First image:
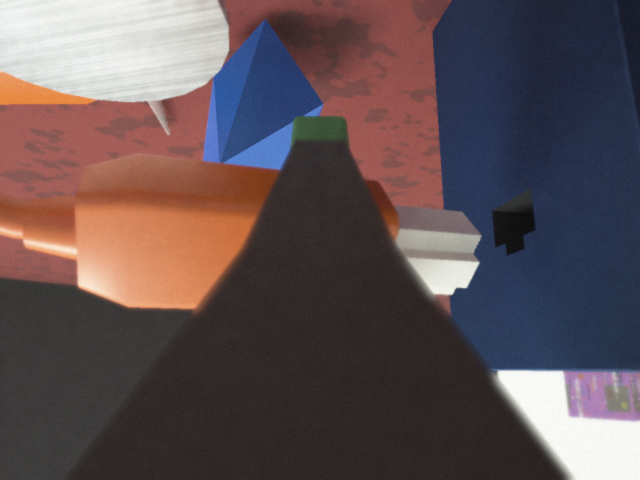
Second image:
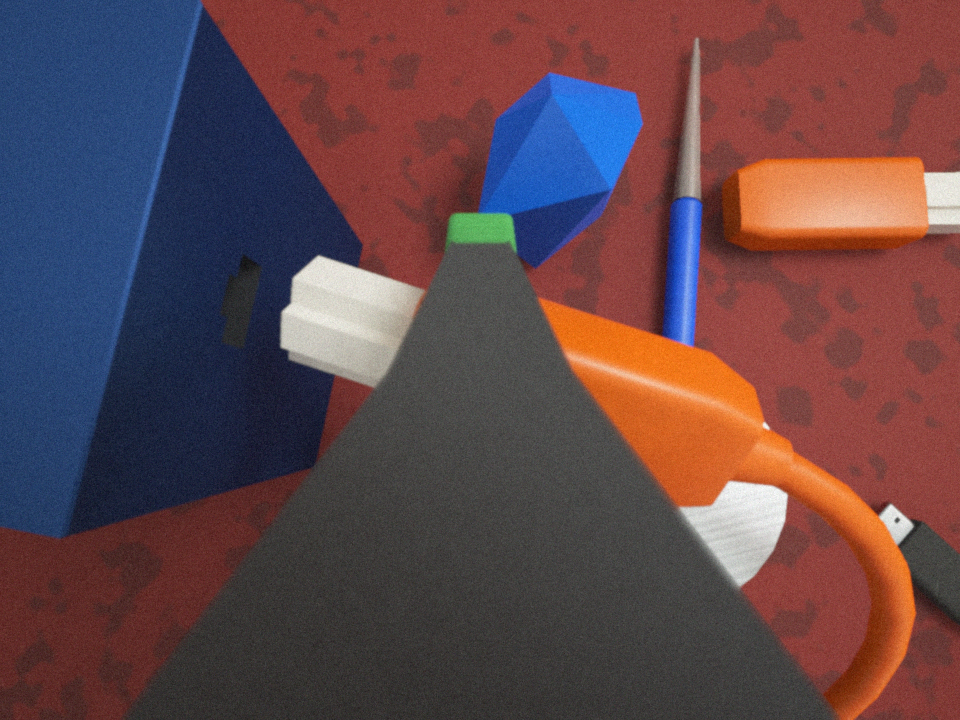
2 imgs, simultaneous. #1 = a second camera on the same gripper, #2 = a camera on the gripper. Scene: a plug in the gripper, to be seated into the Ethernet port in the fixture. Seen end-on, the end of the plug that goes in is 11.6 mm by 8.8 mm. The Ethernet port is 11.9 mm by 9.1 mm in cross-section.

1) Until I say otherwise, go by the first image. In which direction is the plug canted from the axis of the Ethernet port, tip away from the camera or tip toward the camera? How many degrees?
Away, 7°

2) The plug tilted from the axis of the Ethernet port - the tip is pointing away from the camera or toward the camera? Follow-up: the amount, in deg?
Away, 7°

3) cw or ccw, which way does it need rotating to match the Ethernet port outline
cw

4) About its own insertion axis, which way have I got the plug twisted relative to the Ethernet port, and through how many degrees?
Counterclockwise, through 41 degrees.

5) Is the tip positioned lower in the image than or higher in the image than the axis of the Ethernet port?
Lower

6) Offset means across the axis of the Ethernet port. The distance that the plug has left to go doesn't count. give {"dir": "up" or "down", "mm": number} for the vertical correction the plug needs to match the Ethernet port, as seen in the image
{"dir": "up", "mm": 6}

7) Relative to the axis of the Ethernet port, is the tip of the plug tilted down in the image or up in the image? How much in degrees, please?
Down, 1°

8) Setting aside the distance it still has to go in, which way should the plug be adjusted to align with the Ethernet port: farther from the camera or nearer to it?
Farther

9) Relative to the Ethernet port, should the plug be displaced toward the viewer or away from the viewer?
Away from the viewer
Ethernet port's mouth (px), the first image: (512, 219)
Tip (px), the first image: (458, 253)
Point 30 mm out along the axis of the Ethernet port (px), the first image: (336, 209)
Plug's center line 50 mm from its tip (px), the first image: (123, 230)
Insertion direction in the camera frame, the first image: [0.98, 0.05, 0.18]
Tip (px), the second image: (301, 307)
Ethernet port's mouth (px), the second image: (242, 302)
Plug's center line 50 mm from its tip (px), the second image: (691, 434)
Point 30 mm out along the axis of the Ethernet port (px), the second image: (461, 344)
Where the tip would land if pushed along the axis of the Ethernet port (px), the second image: (222, 292)
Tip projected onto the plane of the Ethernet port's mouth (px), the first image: (515, 256)

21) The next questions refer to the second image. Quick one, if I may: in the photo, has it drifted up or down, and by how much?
Up, 1 mm

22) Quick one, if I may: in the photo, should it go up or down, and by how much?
Down, 1 mm
